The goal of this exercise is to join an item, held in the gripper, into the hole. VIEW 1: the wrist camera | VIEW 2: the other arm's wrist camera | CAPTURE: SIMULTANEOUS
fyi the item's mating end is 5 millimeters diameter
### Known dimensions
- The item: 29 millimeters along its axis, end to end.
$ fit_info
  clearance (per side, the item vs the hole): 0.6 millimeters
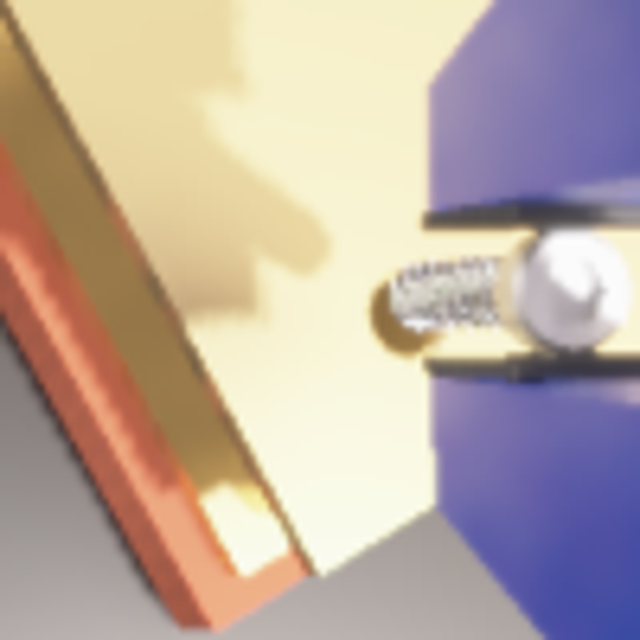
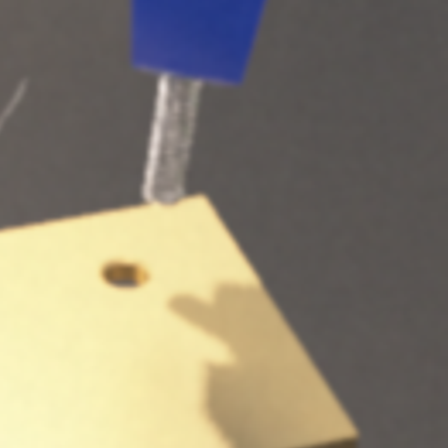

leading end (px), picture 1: [420, 294]
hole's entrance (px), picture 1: [409, 314]
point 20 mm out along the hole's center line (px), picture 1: [520, 282]
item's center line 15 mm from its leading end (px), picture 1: [493, 292]
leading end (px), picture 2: [162, 198]
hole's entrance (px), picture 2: [125, 273]
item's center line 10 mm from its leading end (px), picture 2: [173, 130]
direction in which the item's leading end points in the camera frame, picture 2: [-0.16, 0.82, 0.55]
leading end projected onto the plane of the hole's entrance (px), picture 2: [159, 276]
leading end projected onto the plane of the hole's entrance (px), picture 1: [355, 313]
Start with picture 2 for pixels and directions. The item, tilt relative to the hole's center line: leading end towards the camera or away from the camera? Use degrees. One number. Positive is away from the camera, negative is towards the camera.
-6
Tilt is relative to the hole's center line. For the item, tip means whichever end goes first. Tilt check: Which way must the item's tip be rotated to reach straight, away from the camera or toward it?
The tip must be rotated 6° away from the camera.
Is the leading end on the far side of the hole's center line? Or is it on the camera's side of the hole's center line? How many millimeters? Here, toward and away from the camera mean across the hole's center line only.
0.5 mm to the camera's side
